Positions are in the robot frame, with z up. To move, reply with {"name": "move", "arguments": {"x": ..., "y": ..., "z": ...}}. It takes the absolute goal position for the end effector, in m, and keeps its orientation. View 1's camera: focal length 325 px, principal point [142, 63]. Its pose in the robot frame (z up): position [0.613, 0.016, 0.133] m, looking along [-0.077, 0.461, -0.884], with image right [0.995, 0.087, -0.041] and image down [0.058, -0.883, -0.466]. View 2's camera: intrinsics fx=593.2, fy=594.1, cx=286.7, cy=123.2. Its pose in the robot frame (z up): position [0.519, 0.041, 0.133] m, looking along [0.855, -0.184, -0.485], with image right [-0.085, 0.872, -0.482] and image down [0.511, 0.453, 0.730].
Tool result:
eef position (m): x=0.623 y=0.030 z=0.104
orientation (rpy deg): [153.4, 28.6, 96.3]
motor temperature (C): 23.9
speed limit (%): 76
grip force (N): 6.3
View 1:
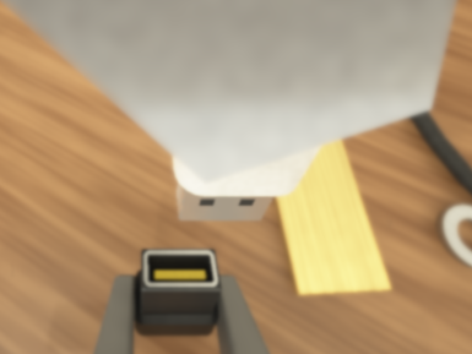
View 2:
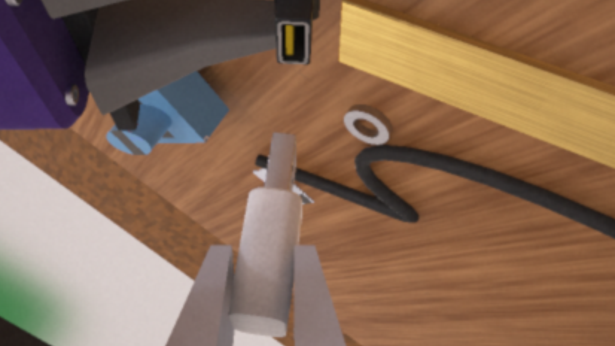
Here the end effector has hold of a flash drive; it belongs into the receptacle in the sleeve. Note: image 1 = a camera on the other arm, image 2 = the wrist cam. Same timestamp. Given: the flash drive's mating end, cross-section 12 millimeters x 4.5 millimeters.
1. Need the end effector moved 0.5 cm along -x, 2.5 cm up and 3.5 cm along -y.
{"name": "move", "arguments": {"x": 0.618, "y": -0.005, "z": 0.129}}
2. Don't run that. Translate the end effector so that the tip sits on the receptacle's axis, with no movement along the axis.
{"name": "move", "arguments": {"x": 0.619, "y": 0.030, "z": 0.104}}
